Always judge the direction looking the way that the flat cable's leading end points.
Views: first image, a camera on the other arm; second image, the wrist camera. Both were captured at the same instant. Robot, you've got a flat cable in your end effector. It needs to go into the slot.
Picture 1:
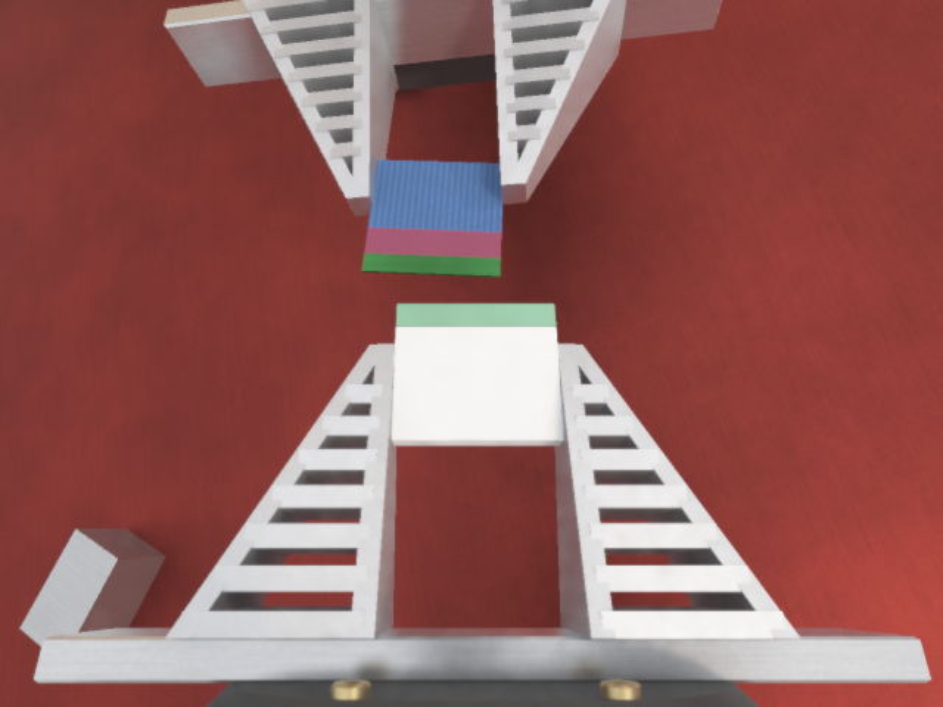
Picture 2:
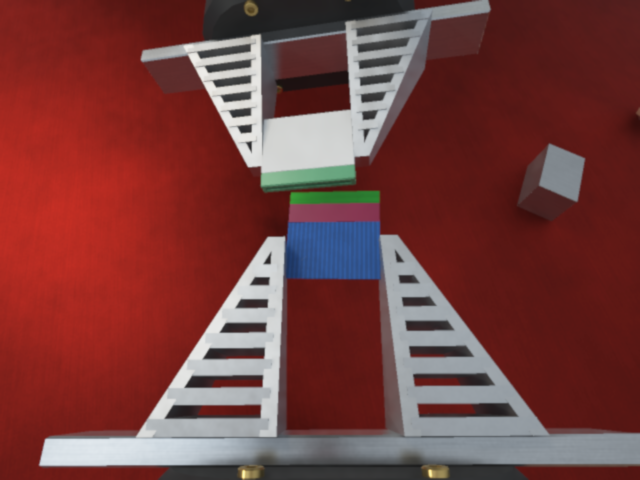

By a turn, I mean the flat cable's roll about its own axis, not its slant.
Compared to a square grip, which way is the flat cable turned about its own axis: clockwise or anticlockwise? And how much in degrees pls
anticlockwise, 6 deg
